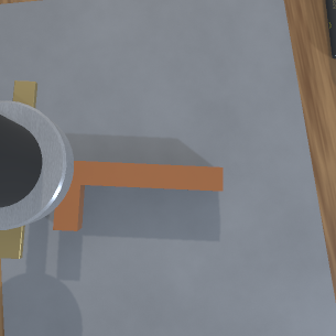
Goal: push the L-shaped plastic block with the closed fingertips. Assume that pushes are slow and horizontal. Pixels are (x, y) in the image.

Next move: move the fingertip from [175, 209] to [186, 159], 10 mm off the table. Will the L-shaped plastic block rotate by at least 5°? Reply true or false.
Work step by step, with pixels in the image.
In the image, it goes mostly up.
The center of mass is at [125, 182].
The push's line passes right of the center of mass.
Pushing up, right of the center of mass, turns it counterclockwise.
Answer: true
